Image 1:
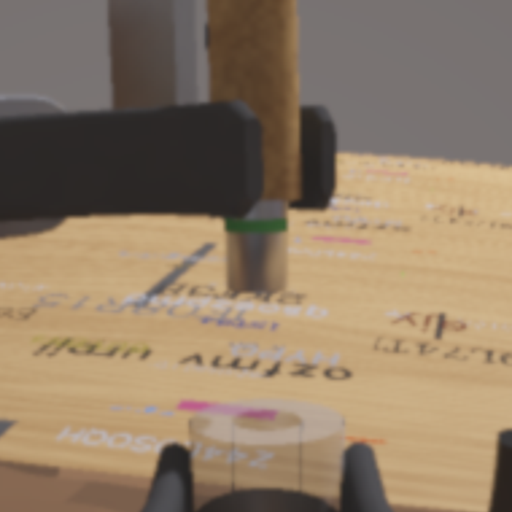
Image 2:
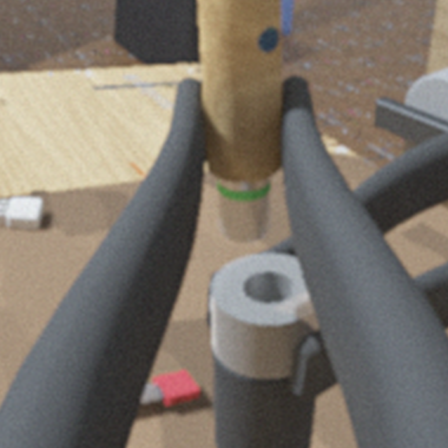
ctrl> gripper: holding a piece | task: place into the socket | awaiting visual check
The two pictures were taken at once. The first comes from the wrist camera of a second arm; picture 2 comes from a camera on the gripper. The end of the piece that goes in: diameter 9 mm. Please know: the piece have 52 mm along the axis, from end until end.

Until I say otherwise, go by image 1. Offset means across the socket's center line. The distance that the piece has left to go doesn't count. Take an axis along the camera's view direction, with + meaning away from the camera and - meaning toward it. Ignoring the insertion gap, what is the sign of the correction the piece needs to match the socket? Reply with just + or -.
-

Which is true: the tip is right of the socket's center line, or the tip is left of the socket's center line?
left
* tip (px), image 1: (256, 289)
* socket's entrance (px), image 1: (266, 420)
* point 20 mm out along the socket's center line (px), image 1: (265, 277)
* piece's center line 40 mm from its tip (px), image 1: (251, 9)
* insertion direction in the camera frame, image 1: [0.03, 0.94, 0.33]
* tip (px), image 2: (244, 228)
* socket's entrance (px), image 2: (268, 287)
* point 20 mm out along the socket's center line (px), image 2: (270, 198)
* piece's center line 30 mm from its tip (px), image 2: (241, 67)
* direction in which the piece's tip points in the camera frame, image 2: [0.06, 0.92, 0.38]
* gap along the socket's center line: 17.4 mm
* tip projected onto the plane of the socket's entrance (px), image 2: (244, 306)
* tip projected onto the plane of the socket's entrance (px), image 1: (258, 406)
